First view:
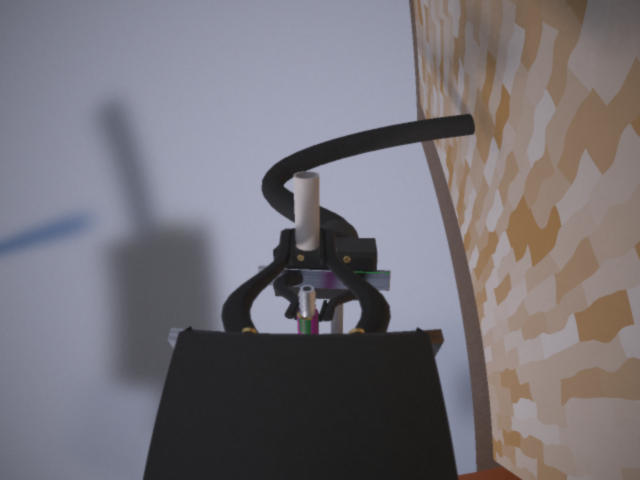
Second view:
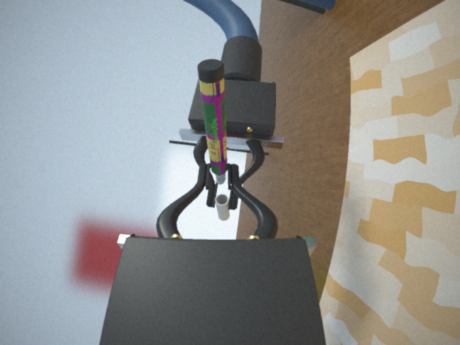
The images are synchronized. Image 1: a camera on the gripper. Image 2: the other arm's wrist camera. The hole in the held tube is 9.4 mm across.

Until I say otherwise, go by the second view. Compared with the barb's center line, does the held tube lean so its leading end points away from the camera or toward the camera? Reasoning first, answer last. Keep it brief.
Leading end at (221, 199)
30 mm back along its center line: (223, 213)
If it were straight, that would be at (223, 214)
The difference has a component of 1.1 px away from the camera
At about 0.95 px/mm, that's 1.1 / 0.95 = 1.2 mm
Its back end leans asin(1.2 / 30) = 2° that way, so its leading end points toward the camera
Answer: toward

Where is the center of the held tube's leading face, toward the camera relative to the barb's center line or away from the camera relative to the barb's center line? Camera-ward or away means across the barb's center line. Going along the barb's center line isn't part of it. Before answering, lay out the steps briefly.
The second view: leading end at (221, 199), barb at (220, 180)
The first view: leading end at (307, 244), barb at (307, 288)
Let g be the gap along the axis, d the offset away from the second view's camera, and s the offset to the right in the second view
s ≈ -0.1 mm
In the second view it looks 15.8 mm out along the axis: 0.54 g - 0.84 d = 15.8
In the first view it looks 21.2 mm out along the axis: 0.82 g - 0.55 d - 0.15 s = 21.2
Solving: g = 23.2 mm, d = -3.9 mm
Answer: toward
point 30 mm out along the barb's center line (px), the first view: (305, 236)
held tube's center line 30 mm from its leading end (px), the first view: (306, 186)
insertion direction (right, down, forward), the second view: [-0.03, -0.59, -0.81]
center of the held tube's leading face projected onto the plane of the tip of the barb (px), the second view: (220, 184)
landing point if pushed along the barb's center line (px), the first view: (308, 284)

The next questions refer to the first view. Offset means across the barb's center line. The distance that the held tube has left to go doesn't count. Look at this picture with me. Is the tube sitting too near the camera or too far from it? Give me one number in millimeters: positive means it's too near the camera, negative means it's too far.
-3.4 mm
